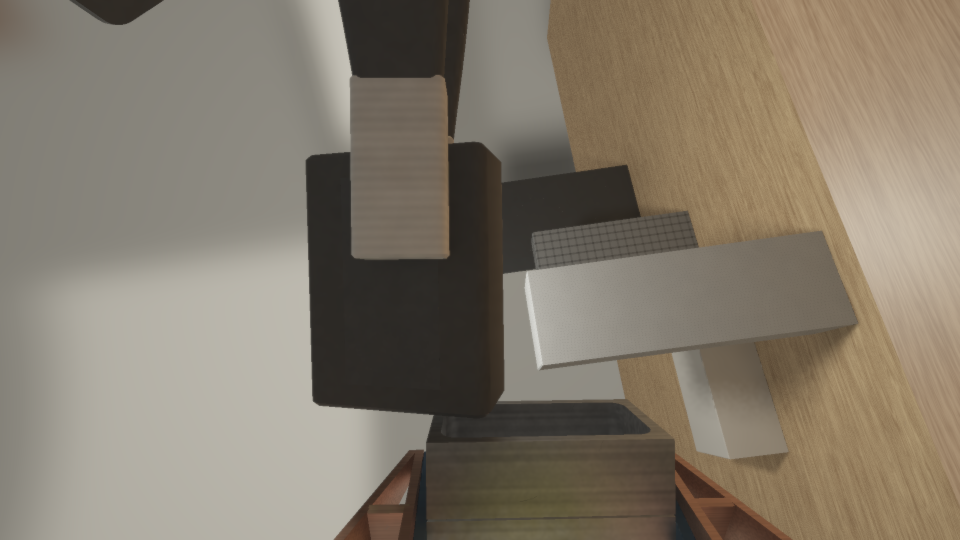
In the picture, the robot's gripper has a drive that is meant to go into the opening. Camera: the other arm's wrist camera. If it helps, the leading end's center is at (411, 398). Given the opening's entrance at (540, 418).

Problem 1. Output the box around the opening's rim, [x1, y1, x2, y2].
[439, 402, 656, 437]

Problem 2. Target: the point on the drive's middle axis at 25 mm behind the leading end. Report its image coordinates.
(408, 277)

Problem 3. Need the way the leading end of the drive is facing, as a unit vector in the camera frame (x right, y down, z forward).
[0.02, 1.00, 0.03]

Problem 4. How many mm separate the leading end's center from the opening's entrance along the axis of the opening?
2.5 mm

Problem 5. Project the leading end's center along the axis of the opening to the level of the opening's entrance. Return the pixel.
(411, 410)

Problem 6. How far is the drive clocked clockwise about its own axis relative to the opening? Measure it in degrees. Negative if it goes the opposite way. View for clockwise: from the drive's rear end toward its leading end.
15

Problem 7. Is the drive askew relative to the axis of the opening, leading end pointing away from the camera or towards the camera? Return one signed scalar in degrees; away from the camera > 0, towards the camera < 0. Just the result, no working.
2

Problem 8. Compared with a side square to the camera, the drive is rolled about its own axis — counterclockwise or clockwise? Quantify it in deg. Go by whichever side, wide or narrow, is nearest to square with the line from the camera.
Clockwise, 24°

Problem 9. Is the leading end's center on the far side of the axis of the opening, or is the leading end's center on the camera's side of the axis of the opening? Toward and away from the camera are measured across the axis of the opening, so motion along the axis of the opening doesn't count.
Far side

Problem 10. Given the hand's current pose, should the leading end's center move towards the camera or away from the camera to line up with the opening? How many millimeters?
Towards, 5.9 mm

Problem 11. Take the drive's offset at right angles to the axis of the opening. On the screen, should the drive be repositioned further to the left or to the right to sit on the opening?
It should be repositioned further to the right.

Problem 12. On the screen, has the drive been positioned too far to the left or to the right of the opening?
It has been positioned too far to the left.

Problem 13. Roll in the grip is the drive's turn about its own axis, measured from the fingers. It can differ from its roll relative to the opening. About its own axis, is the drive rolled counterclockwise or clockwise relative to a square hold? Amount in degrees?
Clockwise, 15°

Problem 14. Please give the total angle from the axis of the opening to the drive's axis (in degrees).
2°
